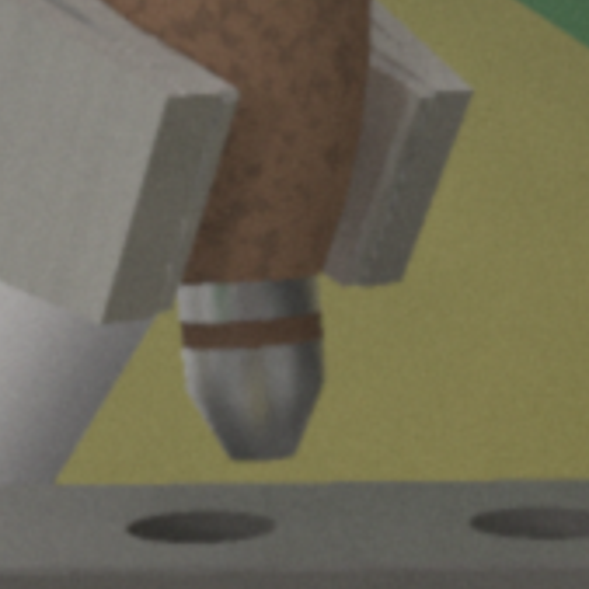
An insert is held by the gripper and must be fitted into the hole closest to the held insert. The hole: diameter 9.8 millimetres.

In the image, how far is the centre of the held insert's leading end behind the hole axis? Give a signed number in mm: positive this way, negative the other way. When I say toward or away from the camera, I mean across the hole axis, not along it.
1
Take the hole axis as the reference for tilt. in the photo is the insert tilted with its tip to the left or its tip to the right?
right
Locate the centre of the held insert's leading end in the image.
(262, 456)
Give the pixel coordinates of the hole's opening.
(201, 526)
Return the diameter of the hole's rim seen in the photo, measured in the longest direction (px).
151
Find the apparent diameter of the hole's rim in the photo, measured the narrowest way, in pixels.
33
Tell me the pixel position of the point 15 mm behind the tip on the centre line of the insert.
(242, 218)
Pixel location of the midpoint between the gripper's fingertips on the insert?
(299, 200)
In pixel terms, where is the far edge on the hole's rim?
(202, 510)
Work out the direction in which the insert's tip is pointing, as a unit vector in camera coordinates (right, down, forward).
[0.06, 0.96, 0.28]
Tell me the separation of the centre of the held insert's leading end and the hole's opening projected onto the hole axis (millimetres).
4
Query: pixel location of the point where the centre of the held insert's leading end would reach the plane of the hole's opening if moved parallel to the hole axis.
(264, 522)
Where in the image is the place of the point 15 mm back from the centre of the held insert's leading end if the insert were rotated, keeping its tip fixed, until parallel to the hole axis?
(256, 218)
